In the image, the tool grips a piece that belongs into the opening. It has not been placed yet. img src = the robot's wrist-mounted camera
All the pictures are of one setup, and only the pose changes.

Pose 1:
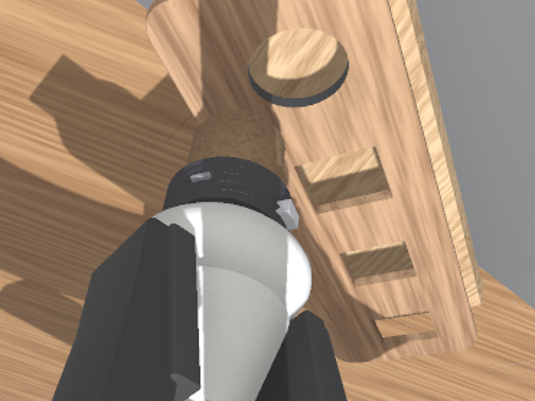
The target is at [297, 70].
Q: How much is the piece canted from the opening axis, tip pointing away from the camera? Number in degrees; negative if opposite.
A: 4

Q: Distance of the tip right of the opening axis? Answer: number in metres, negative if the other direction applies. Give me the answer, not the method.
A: -0.0117

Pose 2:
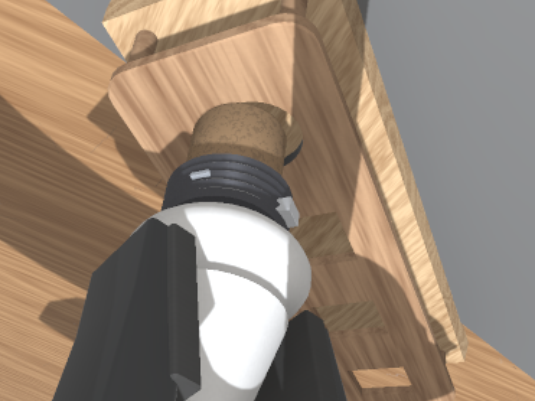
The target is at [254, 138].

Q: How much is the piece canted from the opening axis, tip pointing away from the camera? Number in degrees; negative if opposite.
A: 0

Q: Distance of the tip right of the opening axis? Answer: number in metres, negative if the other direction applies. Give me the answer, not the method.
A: -0.0032

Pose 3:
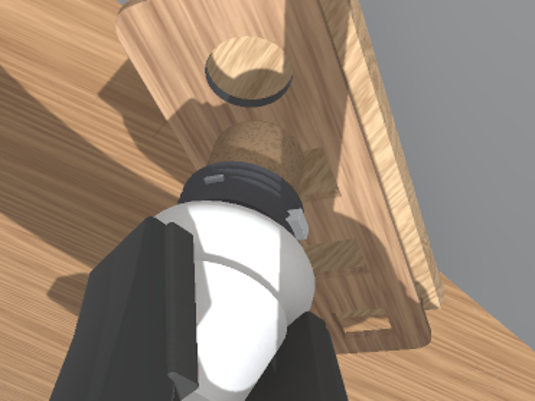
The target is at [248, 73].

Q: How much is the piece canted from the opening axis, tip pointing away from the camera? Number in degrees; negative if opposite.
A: 6

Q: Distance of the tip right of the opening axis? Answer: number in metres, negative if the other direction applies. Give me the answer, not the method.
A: 0.0054
